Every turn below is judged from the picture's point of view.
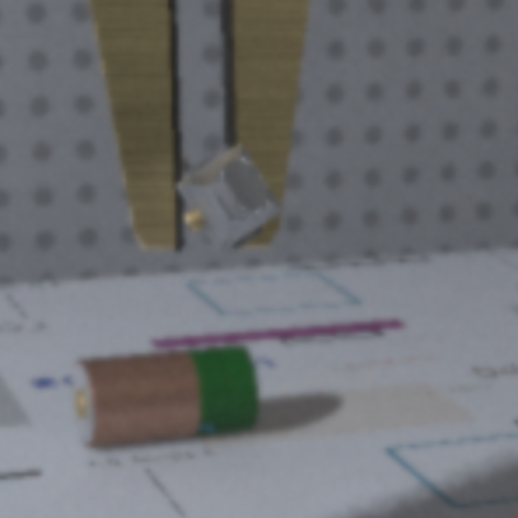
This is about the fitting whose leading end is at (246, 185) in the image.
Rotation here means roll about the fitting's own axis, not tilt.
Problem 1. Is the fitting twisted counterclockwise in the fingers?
Yes
